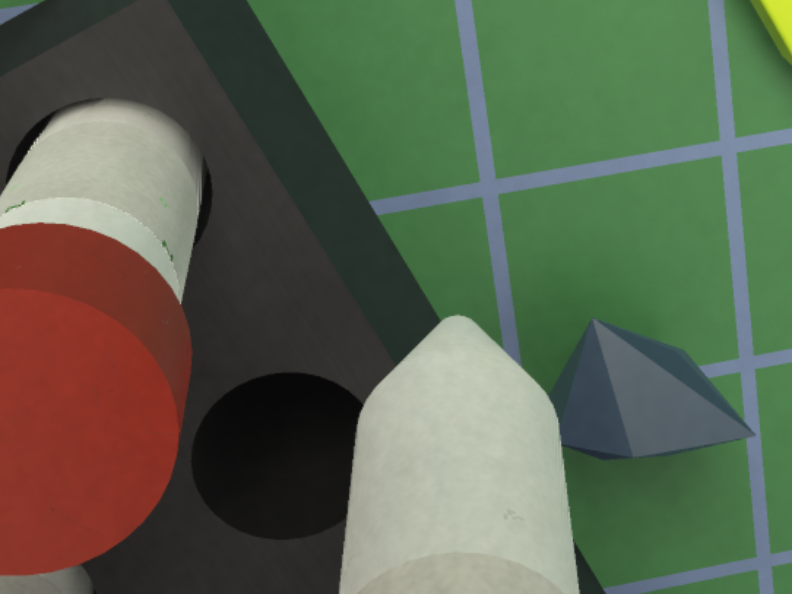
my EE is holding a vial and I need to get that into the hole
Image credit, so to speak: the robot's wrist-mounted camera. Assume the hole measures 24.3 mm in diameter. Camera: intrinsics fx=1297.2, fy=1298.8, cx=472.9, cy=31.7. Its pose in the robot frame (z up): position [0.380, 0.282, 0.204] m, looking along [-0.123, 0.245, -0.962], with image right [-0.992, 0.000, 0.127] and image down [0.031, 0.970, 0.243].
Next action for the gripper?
Swing the vial's back end 7° right and 6° closer to the camera, pivoting on its tip. Move the vial 22.4 mm left and 19.8 mm farther from the camera. Then guide it straight in.
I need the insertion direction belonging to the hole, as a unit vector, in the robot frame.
[0.00, 0.00, -1.00]
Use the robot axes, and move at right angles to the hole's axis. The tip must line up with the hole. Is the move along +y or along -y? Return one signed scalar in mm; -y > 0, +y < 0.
-21.2
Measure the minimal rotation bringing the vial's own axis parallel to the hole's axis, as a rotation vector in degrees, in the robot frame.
[6, -6, 0]
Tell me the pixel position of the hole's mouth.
(286, 457)
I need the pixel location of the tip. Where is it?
(457, 334)
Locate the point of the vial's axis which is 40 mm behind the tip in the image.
(459, 585)
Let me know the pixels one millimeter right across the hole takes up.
7.9
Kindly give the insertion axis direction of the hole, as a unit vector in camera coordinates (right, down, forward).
[-0.13, -0.24, 0.96]
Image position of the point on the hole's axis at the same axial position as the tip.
(285, 504)
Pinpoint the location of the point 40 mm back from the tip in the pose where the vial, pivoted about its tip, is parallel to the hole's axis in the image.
(508, 543)
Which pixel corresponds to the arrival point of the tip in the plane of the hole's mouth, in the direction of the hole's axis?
(448, 297)
